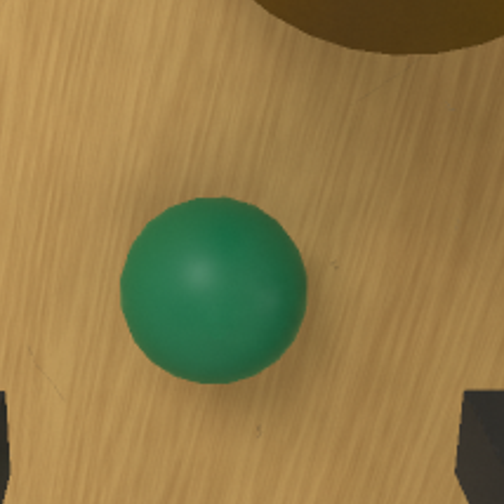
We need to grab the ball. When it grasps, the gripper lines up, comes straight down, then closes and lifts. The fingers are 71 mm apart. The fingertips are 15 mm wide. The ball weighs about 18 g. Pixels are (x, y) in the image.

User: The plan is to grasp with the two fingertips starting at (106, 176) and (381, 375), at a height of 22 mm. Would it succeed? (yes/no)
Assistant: yes
